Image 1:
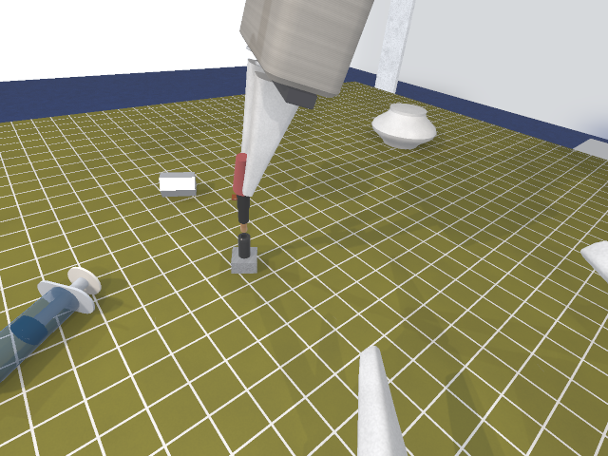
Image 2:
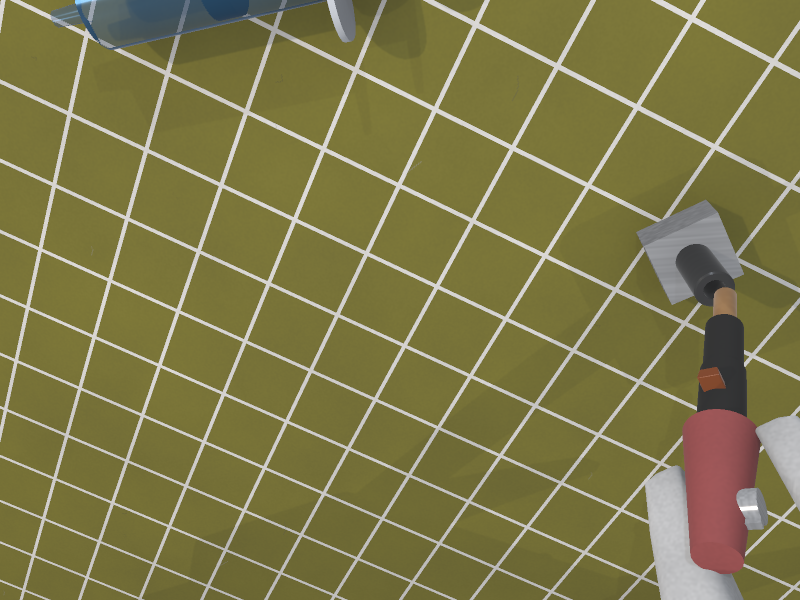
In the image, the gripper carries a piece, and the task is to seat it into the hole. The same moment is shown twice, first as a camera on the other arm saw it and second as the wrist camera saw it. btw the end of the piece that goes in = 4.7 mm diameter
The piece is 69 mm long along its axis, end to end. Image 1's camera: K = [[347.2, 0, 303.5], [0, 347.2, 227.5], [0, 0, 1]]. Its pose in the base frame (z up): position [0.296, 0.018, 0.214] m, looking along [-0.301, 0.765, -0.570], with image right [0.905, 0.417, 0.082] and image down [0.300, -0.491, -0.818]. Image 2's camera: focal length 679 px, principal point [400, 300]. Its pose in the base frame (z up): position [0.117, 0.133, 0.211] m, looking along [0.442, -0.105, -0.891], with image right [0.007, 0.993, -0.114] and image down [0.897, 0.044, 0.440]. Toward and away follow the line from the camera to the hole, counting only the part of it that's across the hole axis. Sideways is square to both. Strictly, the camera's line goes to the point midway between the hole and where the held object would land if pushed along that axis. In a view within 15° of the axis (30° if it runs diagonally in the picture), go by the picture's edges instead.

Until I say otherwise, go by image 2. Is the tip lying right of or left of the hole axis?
Right
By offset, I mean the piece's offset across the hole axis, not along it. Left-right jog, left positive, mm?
1.1 mm
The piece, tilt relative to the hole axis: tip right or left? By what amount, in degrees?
Right, 19°
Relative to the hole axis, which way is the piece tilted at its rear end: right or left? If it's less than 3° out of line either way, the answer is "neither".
Left
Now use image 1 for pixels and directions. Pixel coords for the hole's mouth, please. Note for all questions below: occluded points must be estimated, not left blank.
[244, 236]
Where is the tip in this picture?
[243, 230]
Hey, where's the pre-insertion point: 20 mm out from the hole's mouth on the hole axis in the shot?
[243, 212]
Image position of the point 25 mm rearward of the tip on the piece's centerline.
[243, 207]
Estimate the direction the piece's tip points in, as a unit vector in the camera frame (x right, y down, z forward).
[-0.13, 0.59, 0.80]
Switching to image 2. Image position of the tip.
[725, 295]
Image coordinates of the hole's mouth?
[714, 289]
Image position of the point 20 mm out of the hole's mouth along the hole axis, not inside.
[744, 332]
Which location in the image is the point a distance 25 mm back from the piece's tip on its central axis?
[723, 367]
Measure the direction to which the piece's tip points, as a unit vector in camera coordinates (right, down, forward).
[0.37, -0.56, 0.74]
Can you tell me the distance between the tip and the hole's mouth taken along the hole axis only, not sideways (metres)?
0.0044 m
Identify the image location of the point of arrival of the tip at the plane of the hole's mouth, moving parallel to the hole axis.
[719, 287]
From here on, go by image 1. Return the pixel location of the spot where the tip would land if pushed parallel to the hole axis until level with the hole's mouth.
[244, 235]
